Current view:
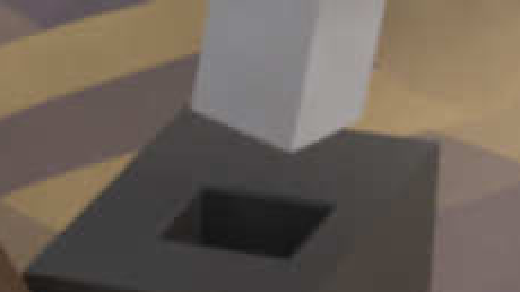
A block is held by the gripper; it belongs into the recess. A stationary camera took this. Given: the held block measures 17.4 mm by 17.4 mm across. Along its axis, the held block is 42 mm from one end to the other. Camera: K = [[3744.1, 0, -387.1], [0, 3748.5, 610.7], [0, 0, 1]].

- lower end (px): [275, 119]
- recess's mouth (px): [244, 220]
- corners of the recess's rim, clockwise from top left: [202, 184], [333, 204], [287, 257], [154, 236]
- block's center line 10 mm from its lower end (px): [287, 55]
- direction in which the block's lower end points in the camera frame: [-0.08, 0.83, 0.55]
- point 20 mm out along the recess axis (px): [248, 91]
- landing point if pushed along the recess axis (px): [271, 221]

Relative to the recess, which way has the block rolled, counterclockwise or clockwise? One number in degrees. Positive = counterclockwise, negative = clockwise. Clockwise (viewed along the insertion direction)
-16

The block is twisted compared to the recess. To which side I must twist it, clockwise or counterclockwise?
Counterclockwise

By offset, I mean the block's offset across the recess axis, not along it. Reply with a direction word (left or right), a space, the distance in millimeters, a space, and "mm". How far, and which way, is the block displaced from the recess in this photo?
right 4 mm

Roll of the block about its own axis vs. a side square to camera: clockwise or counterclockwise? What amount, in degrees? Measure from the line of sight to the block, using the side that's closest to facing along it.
31° clockwise

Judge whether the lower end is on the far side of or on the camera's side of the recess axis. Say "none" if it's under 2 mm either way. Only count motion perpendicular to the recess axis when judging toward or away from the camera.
none

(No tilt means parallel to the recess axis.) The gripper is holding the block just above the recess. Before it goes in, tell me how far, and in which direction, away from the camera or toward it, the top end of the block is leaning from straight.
2 degrees, toward the camera
